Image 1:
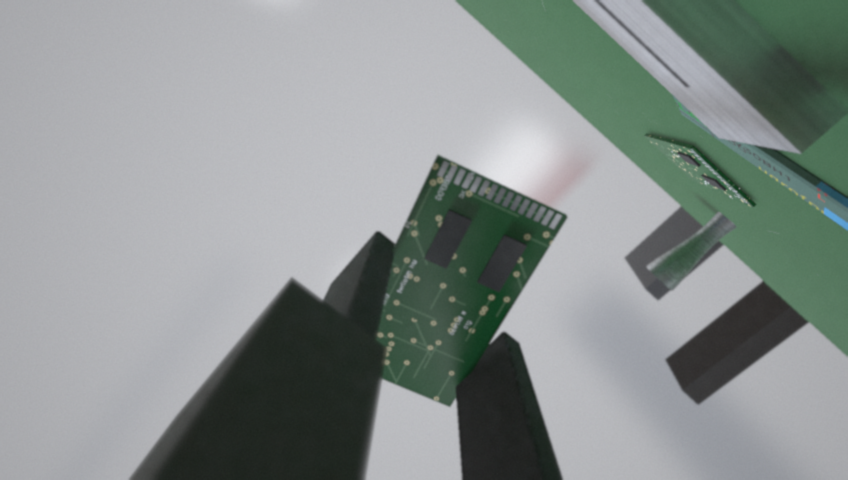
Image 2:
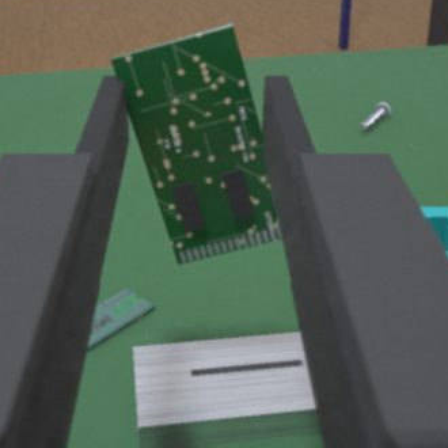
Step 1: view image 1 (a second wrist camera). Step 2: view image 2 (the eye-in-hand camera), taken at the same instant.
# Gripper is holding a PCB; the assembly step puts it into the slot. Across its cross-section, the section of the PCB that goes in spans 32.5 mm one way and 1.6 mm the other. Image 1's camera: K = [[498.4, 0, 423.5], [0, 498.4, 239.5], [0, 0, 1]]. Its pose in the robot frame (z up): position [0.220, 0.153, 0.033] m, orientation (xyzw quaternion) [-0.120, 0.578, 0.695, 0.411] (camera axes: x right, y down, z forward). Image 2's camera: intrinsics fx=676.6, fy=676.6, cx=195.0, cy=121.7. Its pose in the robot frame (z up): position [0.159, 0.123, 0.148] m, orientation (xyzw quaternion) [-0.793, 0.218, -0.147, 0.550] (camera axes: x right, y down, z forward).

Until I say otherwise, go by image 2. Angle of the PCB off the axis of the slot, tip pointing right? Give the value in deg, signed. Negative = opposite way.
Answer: 16

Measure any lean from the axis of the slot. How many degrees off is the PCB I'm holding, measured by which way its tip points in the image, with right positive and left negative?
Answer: 16°

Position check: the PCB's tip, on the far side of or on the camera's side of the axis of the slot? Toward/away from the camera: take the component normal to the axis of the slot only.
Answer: far side

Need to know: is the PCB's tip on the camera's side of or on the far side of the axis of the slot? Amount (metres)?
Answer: 0.0028 m to the far side

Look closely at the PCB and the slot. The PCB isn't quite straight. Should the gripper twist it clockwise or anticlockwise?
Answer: anticlockwise

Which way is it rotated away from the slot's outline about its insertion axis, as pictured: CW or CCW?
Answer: CW

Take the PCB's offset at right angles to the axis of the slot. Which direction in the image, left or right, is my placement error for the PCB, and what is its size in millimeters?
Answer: Left, 4.6 mm

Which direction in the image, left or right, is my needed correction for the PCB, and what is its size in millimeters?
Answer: Right, 4.6 mm

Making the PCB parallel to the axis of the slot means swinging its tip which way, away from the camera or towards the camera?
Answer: away

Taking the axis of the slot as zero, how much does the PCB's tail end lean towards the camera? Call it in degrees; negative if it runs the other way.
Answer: -2
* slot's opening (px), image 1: (625,27)
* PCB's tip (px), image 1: (503,185)
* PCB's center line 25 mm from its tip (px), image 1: (454,275)
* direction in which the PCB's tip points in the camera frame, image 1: [0.41, -0.83, -0.39]
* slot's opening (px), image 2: (247,367)
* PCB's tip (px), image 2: (233,250)
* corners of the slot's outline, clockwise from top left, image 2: (190,369), (301,359), (303,365), (191,376)
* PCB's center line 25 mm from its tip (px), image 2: (209,170)
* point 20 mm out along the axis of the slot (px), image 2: (248,311)
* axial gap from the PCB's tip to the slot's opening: 0.0383 m
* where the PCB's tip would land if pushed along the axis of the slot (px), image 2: (232,360)
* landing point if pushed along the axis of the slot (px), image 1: (635,43)
